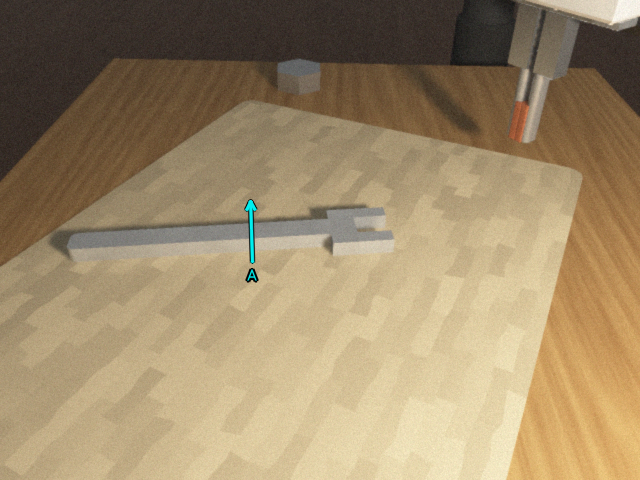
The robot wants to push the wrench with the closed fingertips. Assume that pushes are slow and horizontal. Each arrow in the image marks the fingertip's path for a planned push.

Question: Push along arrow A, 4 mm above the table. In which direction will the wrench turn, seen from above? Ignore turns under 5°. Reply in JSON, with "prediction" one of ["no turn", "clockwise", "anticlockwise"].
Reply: {"prediction": "anticlockwise"}

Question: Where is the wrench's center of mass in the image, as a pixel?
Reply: [247, 237]
